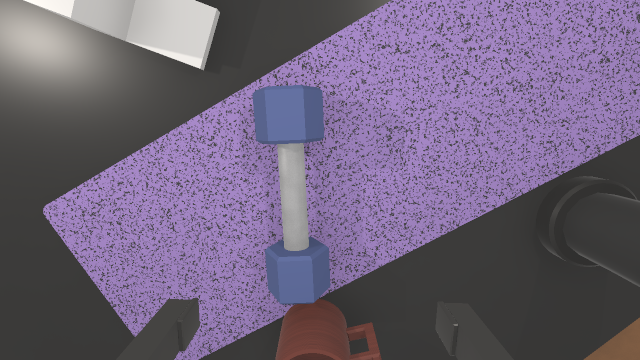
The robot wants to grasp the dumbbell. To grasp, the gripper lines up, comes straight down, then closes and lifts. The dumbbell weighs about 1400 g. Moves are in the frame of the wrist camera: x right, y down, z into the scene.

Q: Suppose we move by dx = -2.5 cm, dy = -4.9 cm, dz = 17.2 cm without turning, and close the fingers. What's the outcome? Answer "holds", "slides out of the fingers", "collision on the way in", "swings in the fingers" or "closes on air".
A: holds

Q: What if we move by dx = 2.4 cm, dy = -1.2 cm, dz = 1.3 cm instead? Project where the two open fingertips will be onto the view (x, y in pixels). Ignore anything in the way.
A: (260, 276) and (476, 279)

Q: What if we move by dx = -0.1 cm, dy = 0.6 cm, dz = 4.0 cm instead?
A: (225, 293) and (408, 295)

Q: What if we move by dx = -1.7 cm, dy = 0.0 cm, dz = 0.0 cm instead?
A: (160, 312) and (397, 315)

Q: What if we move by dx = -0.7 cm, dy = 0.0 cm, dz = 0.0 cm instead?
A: (183, 311) and (419, 315)
